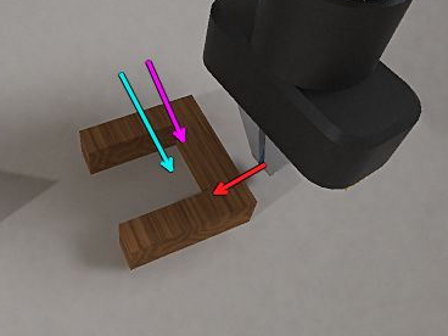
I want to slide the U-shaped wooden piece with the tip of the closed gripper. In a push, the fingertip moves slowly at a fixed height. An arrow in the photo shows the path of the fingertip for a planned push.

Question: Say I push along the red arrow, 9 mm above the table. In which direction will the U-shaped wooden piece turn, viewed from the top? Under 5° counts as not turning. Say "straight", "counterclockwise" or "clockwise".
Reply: clockwise
